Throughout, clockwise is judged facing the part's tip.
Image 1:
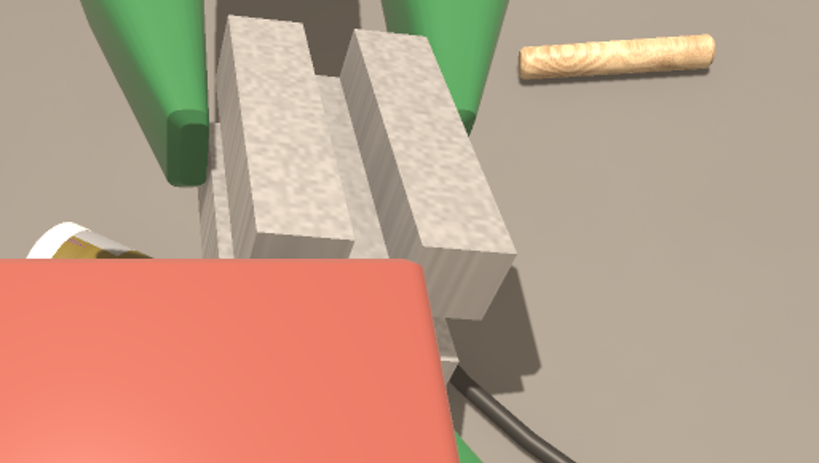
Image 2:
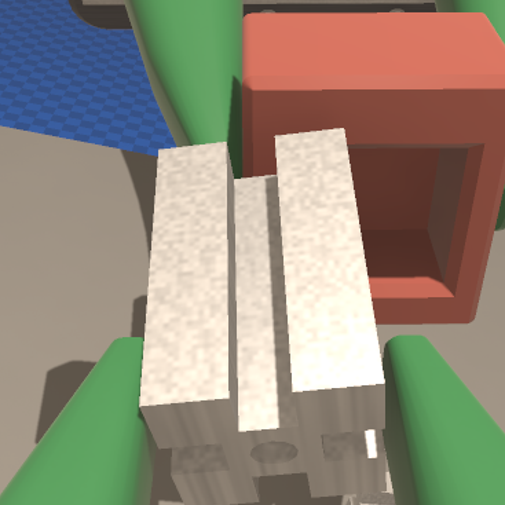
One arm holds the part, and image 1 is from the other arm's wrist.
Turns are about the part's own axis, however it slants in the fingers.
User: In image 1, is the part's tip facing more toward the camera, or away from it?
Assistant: toward
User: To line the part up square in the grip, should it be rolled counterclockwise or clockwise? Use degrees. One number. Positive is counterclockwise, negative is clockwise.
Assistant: 7
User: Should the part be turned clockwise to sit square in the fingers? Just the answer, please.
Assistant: no
